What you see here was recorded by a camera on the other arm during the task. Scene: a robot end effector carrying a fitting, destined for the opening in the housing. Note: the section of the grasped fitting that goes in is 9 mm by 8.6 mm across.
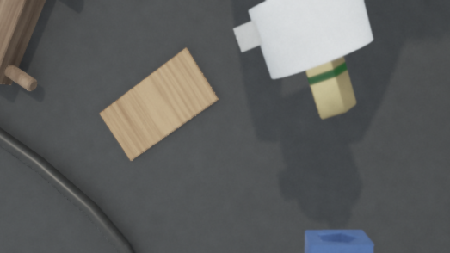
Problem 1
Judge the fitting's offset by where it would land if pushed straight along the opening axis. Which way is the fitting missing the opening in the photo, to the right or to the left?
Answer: It's missing it to the left.
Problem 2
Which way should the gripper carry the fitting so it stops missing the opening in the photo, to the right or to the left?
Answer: It should carry it to the right.
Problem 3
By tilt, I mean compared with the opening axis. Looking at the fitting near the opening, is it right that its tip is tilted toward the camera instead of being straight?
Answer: No
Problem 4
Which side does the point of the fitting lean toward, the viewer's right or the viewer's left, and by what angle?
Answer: The viewer's right, 18°
